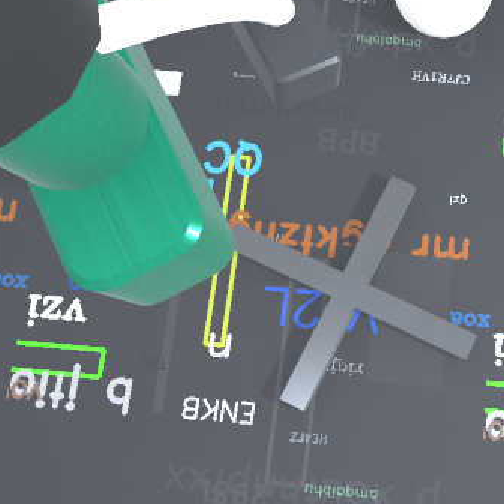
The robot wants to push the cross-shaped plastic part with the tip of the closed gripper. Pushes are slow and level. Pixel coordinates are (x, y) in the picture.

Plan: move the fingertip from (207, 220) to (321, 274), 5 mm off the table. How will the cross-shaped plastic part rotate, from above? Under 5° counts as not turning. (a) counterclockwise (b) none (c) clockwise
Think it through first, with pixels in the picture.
In the picture, it goes mostly right.
The center of mass is at (350, 290).
The push's line passes through the center of mass.
Pushing right, through the center of mass, slides it with almost no turn.
Answer: b
